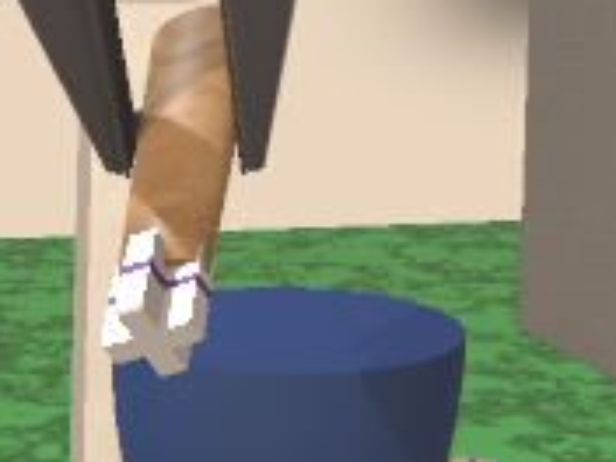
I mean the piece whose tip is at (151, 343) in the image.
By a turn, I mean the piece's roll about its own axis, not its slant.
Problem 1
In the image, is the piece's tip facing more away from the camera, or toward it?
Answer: toward
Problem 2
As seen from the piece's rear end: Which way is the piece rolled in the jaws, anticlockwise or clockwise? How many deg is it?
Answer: clockwise, 20°
